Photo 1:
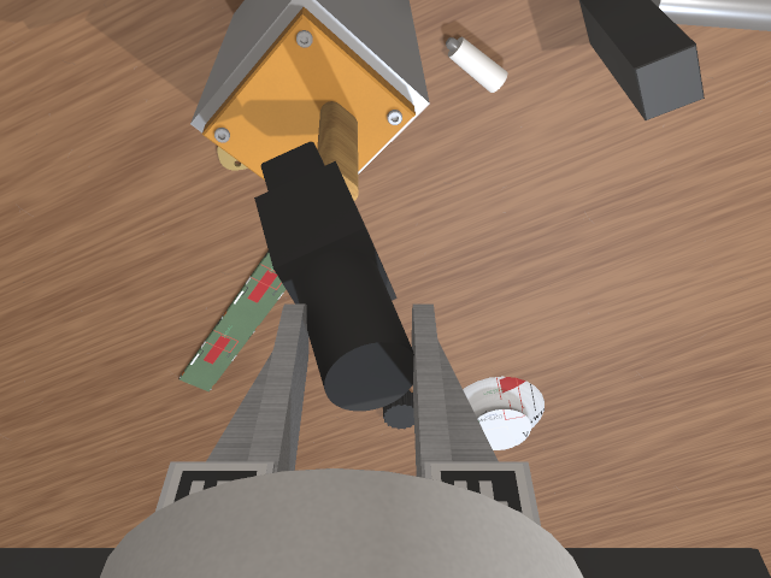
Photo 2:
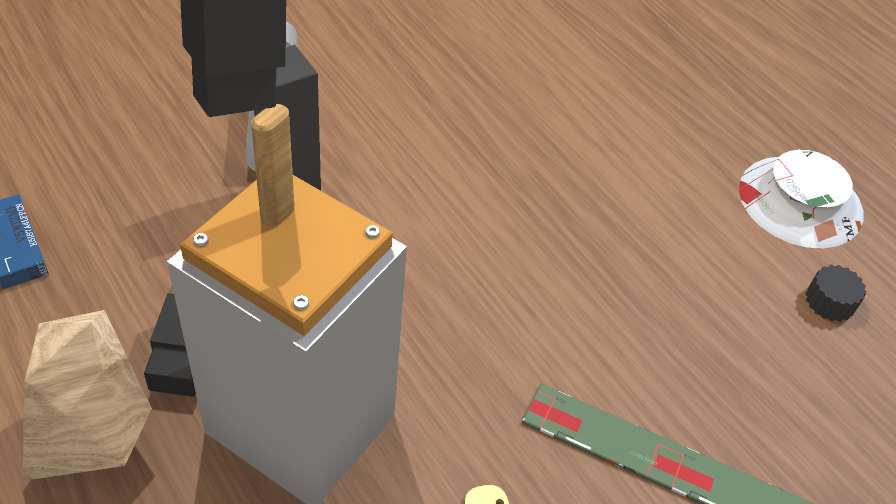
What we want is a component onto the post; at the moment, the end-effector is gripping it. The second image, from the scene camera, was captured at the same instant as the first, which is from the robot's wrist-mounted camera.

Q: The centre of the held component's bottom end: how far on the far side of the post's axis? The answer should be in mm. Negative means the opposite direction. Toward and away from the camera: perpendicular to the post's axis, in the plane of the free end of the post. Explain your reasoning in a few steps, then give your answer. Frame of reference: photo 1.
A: Photo 1: leading end at (301, 182), post at (336, 188)
Photo 2: leading end at (234, 101), post at (269, 114)
Let g be the gap along the axis, d the offset away from photo 1's camera, and s the offset to the right in photo 1
s ≈ -10.4 mm
In photo 1 it looks -1.2 mm out along the axis: 0.5 g + 0.86 d + 0.04 s = -1.2
In photo 2 it looks 4.9 mm out along the axis: 0.74 g - 0.09 d + 0.67 s = 4.9
Solving: g = 14.9 mm, d = -9.6 mm
=> -9.6
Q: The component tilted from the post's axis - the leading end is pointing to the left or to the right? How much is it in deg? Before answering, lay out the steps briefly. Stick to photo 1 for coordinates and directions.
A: Leading end at (301, 182)
50 mm back along its center line: (343, 297)
If it were straight, that would be at (290, 291)
The difference has a component of 53.3 px to the right
At about 4.31 px/mm, that's 53.3 / 4.31 = 12.4 mm
Its tail end leans asin(12.4 / 50) = 14° that way, so its leading end points to the left
=> left, 14°
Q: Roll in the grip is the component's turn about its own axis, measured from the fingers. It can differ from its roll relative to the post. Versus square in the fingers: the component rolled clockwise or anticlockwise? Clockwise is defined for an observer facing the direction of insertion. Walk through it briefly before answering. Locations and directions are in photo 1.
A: Across its leading end, its midline runs from (276, 194) to (327, 171)
Square in the fingers, that would run from (273, 187) to (329, 178)
So it's rolled about 18° anticlockwise
=> anticlockwise
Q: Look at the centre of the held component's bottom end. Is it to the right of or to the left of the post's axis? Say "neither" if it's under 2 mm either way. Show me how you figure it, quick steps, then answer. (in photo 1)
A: Leading end at (301, 182), post at (336, 188)
Gap along the axis ≈ 15.0 mm
Pushed straight on, it lands at (304, 157)
Its miss has a component of 34.2 px to the left
Scale that way ≈ 3.3 px/mm
Offset = 34.2 / 3.3 = 10.4 mm
=> left
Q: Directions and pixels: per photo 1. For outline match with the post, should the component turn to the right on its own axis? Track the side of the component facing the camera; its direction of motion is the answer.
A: no
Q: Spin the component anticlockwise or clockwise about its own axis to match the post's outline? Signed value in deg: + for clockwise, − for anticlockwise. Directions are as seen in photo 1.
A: -28
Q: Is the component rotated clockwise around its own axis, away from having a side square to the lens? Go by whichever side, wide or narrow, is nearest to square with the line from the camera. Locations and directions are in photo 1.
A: no
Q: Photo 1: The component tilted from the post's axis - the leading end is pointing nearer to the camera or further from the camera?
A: nearer
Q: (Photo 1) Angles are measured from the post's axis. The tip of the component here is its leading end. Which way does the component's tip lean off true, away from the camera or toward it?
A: Toward
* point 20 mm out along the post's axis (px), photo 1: (335, 223)
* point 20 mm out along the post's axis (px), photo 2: (266, 69)
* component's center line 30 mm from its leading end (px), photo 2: (232, 13)
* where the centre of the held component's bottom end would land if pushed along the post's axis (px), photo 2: (238, 134)
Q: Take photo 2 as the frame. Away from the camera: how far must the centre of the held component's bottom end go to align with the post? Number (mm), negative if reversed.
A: 8.8
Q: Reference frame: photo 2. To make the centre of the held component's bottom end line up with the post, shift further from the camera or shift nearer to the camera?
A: further
